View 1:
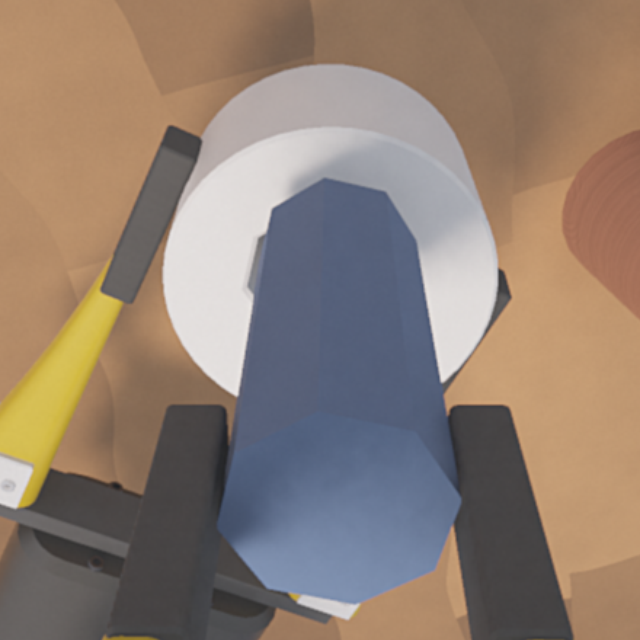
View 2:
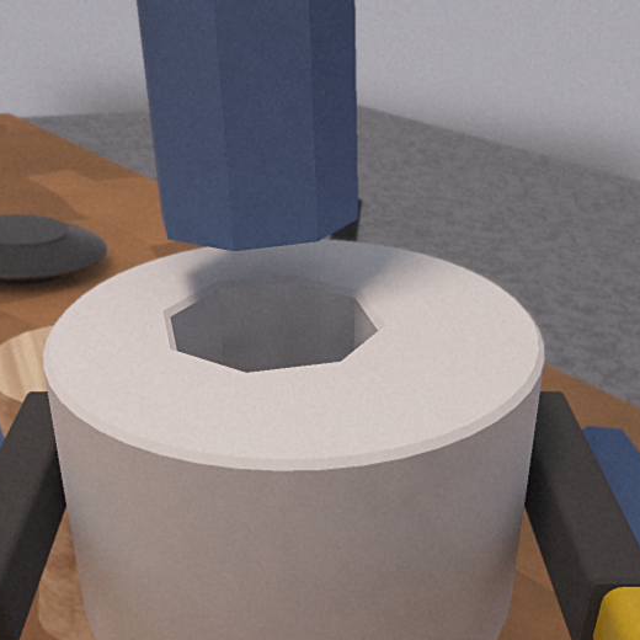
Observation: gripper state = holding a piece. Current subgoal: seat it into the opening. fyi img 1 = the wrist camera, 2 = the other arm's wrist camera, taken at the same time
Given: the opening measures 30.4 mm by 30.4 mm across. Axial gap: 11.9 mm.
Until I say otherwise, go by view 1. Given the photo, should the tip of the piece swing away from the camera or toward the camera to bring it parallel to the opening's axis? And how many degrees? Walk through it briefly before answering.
Tip at (337, 251)
50 mm back along its center line: (337, 383)
If it were straight, that would be at (343, 393)
The difference has a component of 9.8 px toward the camera
At about 5.15 px/mm, that's 9.8 / 5.15 = 1.9 mm
Its back end leans asin(1.9 / 50) = 2° that way, so its tip points away from the camera
Answer: Toward, 2°
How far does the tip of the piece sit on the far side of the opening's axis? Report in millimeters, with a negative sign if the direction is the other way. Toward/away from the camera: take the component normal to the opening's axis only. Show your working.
View 1: tip at (337, 251), opening at (319, 278)
View 2: tip at (258, 217), opening at (271, 317)
Let g be the gap along the axis, d the offset away from view 1's camera, and s the offset to the right in view 1
s ≈ 3.9 mm
In view 1 it looks -5.4 mm out along the axis: 0.48 g + 0.88 d - 0.02 s = -5.4
In view 2 it looks 16.3 mm out along the axis: 0.9 g - 0.39 d + 0.18 s = 16.3
Solving: g = 11.9 mm, d = -12.5 mm
Answer: -12.5
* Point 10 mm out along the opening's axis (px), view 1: (319, 300)
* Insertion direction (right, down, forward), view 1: [0.01, -0.50, 0.87]
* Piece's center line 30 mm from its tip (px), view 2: (244, 20)
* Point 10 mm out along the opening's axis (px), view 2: (270, 257)
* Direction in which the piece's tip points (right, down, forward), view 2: [0.05, 0.90, 0.42]
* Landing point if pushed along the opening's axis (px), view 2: (260, 284)
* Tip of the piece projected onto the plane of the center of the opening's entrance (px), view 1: (335, 226)
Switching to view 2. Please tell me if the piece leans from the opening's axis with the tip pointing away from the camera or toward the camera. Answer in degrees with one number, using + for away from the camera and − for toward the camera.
-2
